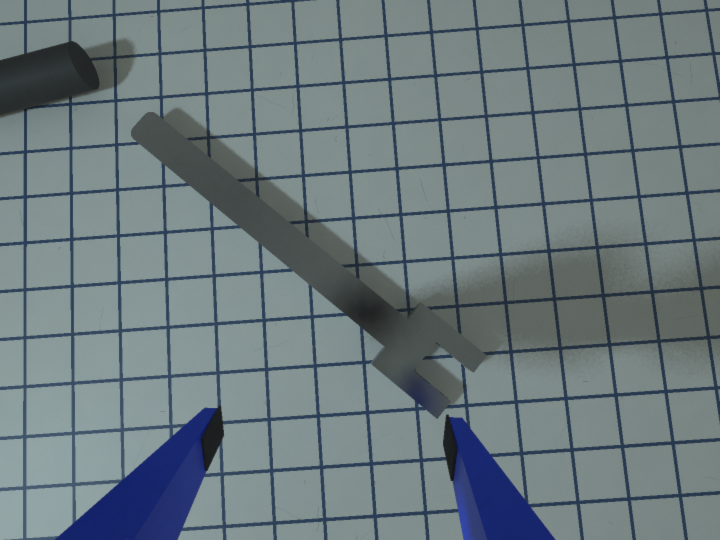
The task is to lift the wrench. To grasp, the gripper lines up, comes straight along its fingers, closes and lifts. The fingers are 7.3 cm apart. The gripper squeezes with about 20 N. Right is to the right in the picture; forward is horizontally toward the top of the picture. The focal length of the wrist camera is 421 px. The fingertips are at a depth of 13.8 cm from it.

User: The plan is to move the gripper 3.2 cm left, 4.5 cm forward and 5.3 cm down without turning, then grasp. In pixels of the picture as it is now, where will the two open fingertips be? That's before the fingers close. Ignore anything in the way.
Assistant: [196, 290] and [352, 295]

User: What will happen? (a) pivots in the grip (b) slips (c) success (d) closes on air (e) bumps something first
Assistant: e

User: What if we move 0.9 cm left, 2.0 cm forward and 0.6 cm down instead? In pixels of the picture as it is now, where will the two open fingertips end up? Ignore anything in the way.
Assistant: [204, 358] and [414, 365]

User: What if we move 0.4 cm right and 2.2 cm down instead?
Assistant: [251, 405] and [443, 412]

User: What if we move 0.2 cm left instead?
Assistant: [217, 420] and [438, 429]
